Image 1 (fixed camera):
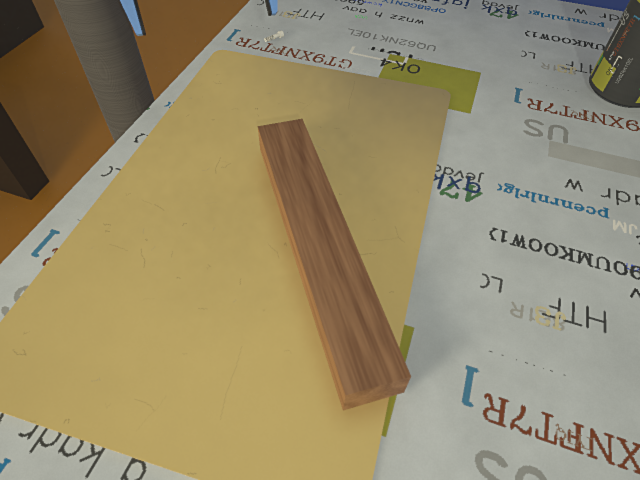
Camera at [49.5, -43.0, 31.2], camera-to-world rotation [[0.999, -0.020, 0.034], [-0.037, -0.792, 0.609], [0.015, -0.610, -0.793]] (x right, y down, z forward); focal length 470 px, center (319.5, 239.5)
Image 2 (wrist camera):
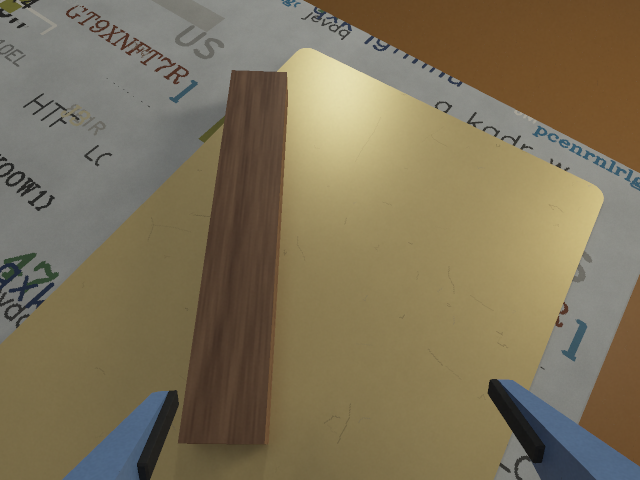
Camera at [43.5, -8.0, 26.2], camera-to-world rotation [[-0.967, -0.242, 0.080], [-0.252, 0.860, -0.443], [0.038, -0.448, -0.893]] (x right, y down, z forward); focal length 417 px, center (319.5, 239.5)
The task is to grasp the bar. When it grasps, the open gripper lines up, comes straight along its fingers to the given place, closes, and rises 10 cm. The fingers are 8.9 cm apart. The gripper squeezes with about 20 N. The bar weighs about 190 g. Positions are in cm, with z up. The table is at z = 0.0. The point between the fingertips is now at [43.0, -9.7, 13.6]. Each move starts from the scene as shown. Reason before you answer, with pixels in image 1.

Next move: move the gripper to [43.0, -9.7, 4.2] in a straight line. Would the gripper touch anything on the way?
Path of the gripper's tip: [209, 24] to [227, 128]
Height above the table: 13.6 cm to 4.2 cm
Nothing is in the way.
Answer: No

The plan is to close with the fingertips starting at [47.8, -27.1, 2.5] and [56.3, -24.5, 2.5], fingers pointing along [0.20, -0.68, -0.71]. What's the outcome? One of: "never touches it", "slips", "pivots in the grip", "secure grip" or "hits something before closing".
Open fingertips: [280, 311] and [398, 277]
Their height above the table: 2.5 cm
Way in: clear.
The fingers overlap it by 0.7 cm from their tips.
Width at the pads: 4.3 cm
Once gripped, the pads press on it head-on.
Weight: about 190 g
Center of mass: [319, 237]
The pads can hold that.
Answer: secure grip

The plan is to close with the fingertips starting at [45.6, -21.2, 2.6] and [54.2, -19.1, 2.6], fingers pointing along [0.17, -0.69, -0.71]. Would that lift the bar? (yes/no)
Open fingertips: [252, 242] and [363, 219]
Their height above the table: 2.6 cm
Way in: clear.
The fingers overlap it by 0.6 cm from their tips.
Width at the pads: 4.3 cm
Once gripped, the pads press on it head-on.
Weight: about 190 g
Center of mass: [319, 237]
The pads can hold that.
Answer: yes

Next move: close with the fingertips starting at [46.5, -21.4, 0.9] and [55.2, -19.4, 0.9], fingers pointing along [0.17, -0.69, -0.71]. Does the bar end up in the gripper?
Open fingertips: [266, 257] and [373, 234]
Their height above the table: 0.9 cm
Way in: clear.
The fingers overlap it by 3.0 cm from their tips.
Width at the pads: 4.3 cm
Once gripped, the pads press on it head-on.
Weight: about 190 g
Center of mass: [319, 237]
The pads can hold that.
Answer: Yes

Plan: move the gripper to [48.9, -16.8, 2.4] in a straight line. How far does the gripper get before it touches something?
Path of the gripper's tip: [209, 24] to [295, 200]
Height above the table: 13.6 cm to 2.4 cm
Nothing is in the way.
Answer: All the way

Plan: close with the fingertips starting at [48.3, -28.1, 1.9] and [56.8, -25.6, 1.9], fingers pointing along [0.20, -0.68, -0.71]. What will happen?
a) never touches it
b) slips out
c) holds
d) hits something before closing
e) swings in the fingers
Open fingertips: [287, 328] and [405, 293]
Their height above the table: 1.9 cm
Way in: clear.
The fingers overlap it by 1.6 cm from their tips.
Width at the pads: 4.3 cm
Once gripped, the pads press on it head-on.
Weight: about 190 g
Center of mass: [319, 237]
The pads can hold that.
Answer: c
